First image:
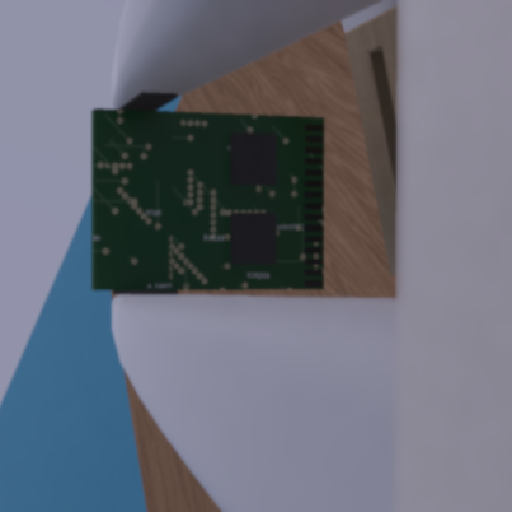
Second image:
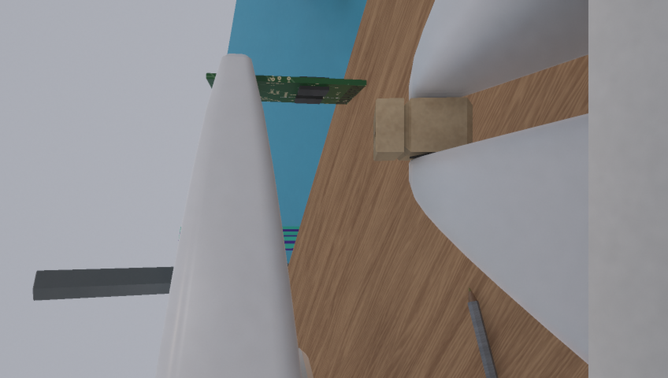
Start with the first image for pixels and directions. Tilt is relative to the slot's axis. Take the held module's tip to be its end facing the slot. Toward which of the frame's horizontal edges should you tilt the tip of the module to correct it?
Toward the top edge
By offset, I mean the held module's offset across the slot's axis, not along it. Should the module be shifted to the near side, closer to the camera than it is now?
Yes
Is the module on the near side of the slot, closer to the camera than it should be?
No
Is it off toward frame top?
No
